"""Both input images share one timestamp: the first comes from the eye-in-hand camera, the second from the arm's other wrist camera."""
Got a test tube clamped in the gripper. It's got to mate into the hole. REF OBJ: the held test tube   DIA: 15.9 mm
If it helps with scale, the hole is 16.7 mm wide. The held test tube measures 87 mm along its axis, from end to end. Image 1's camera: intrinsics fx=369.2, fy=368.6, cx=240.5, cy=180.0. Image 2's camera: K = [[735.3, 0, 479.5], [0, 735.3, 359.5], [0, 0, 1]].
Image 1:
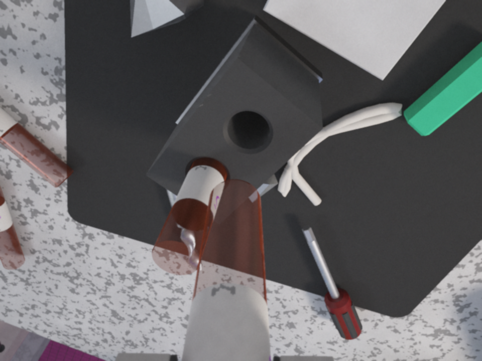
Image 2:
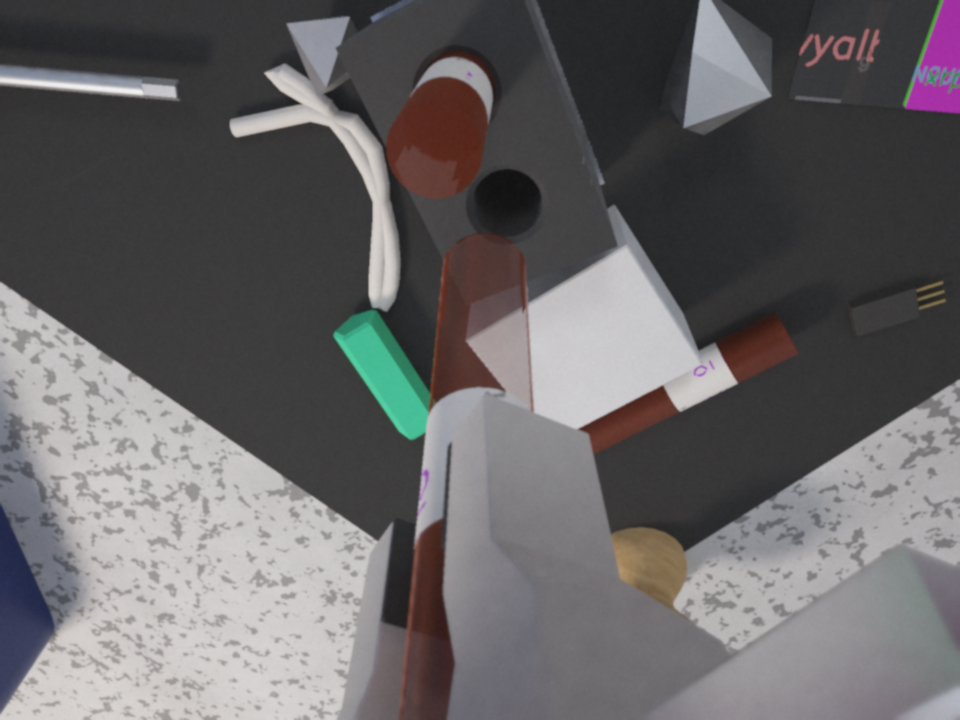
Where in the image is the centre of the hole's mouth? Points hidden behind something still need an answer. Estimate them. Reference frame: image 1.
x=247, y=132
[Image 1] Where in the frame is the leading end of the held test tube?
x=234, y=200
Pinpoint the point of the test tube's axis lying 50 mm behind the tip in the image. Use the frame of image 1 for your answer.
x=227, y=339
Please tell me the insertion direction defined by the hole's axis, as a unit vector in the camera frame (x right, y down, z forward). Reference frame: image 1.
[0.14, -0.57, 0.81]
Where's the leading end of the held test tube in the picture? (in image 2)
x=484, y=266
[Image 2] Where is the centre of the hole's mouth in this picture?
x=507, y=205
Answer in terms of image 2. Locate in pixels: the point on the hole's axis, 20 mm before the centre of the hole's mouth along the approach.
x=505, y=236
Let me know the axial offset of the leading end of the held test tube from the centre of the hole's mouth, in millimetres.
38 mm
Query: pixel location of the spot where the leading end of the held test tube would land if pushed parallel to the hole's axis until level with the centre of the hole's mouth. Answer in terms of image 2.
x=491, y=201
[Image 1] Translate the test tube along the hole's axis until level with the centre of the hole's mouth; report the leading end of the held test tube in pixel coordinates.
x=250, y=140
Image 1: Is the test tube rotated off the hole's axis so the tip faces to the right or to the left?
left
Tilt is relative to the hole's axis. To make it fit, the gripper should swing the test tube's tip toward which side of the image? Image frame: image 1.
Right
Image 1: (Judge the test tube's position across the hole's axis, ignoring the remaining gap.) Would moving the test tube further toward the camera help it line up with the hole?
Yes
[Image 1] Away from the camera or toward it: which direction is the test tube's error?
Away from the camera.
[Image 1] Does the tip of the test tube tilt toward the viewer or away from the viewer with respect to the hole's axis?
away
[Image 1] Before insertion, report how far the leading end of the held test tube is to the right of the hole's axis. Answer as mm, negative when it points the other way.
2
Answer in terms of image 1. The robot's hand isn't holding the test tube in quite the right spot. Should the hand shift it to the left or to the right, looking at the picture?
It should shift it to the left.
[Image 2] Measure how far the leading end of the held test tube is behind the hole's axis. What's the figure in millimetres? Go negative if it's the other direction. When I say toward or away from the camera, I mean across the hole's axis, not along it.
-1
